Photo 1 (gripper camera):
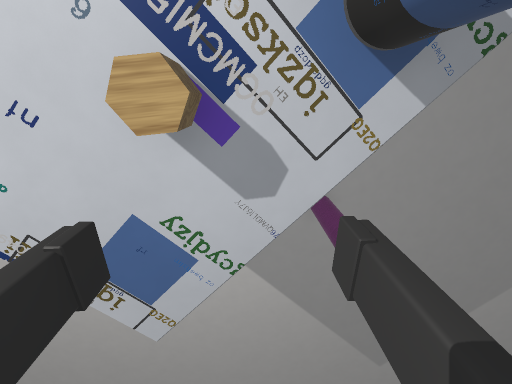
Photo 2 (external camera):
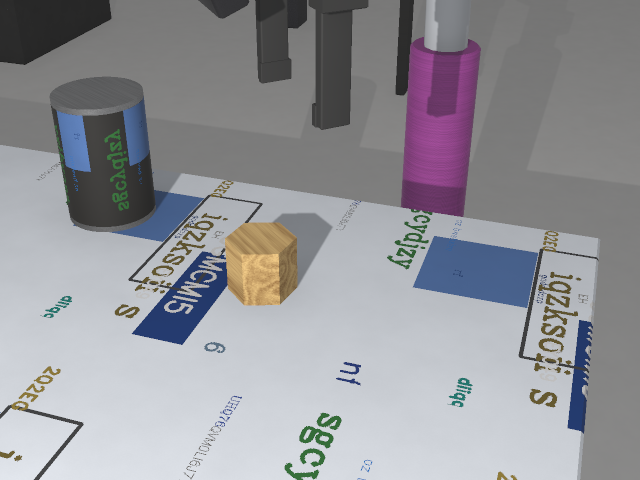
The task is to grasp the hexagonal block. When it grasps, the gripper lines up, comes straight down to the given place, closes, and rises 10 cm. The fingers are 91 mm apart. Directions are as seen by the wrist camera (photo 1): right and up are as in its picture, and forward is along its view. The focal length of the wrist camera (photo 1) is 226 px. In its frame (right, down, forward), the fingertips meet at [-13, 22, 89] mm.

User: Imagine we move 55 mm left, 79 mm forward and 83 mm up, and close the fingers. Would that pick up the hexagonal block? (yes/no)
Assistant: yes
